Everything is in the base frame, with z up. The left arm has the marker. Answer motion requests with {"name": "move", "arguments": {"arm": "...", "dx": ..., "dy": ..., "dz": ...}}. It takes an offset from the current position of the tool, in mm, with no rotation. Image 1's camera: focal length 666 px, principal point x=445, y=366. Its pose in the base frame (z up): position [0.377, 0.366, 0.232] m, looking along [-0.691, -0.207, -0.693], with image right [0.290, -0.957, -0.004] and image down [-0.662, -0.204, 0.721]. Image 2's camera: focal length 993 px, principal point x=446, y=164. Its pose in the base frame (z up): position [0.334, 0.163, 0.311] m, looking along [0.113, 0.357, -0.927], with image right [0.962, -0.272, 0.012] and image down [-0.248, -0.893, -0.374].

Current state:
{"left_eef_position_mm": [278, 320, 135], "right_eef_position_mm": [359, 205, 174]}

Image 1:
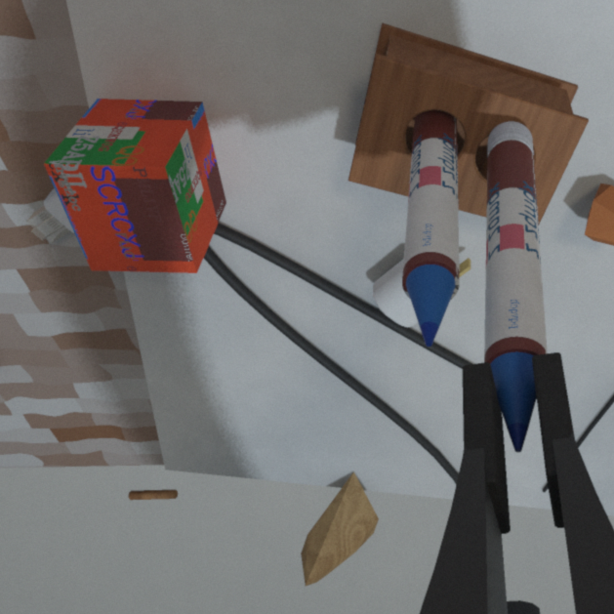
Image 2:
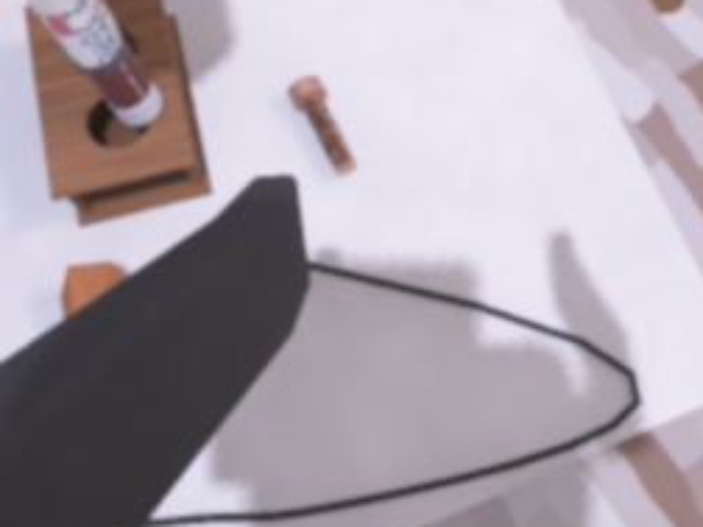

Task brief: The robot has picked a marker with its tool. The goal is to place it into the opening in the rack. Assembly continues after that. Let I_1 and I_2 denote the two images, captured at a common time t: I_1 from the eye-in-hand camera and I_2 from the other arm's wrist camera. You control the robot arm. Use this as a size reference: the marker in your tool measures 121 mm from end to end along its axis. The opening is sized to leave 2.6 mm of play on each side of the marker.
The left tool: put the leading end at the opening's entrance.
{"name": "move", "arguments": {"arm": "left", "dx": -8, "dy": -1, "dz": -2}}

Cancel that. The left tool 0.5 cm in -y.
{"name": "move", "arguments": {"arm": "left", "dx": 0, "dy": -5, "dz": 0}}
